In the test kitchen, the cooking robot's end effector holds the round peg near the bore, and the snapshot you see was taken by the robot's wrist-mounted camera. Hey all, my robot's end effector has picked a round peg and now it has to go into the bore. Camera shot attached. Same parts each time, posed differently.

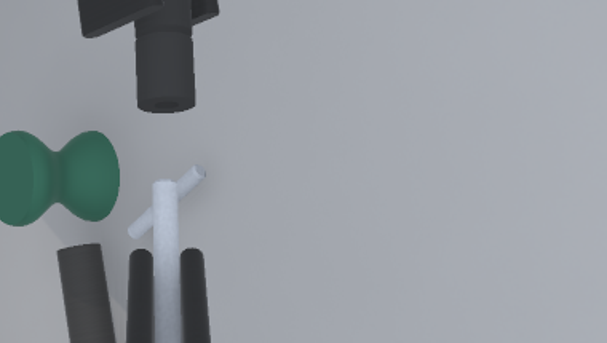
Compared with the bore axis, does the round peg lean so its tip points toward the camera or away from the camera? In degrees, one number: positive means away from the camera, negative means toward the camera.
2

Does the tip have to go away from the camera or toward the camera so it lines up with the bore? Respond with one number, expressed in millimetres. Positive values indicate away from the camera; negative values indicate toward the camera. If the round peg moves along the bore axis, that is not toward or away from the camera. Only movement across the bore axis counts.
2.9

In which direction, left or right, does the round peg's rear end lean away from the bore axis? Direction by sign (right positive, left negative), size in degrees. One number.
-1

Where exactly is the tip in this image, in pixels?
(164, 180)

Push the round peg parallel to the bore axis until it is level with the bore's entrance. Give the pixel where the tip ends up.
(161, 100)

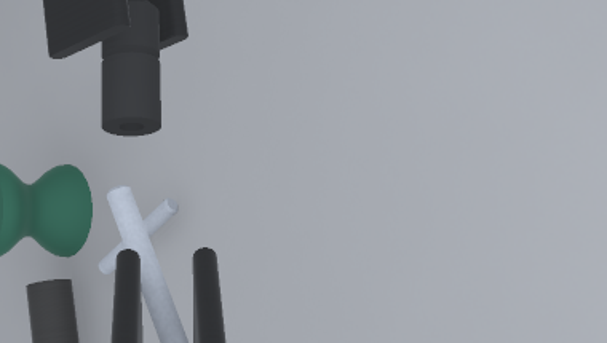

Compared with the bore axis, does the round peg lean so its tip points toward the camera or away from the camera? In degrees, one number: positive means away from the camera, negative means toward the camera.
1

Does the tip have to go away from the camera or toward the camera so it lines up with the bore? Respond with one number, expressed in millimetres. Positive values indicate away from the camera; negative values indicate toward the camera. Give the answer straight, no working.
-0.2

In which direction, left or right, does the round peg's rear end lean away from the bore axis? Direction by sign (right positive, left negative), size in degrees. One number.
19

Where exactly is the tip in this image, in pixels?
(117, 188)

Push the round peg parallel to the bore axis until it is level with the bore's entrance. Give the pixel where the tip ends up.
(116, 127)

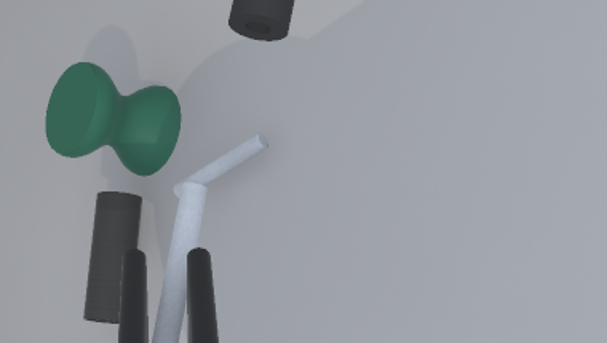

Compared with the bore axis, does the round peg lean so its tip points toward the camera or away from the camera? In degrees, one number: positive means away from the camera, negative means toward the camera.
1

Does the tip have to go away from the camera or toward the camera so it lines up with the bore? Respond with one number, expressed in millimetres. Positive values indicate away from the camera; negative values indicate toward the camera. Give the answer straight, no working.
-7.7

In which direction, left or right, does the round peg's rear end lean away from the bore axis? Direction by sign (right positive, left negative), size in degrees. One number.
2

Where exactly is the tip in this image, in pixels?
(195, 183)

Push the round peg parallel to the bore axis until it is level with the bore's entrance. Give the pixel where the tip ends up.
(227, 38)
